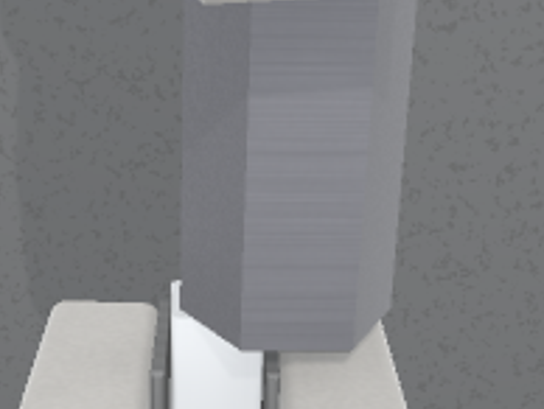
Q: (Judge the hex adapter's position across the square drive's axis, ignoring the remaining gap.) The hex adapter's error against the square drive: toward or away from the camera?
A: Toward
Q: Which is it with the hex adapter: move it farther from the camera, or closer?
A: Move it farther from the camera, 2.9 mm.
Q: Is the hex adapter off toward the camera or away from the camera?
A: toward the camera
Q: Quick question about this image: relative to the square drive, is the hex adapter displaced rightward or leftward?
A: It's displaced rightward.
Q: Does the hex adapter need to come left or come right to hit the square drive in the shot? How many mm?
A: Left, 7.2 mm
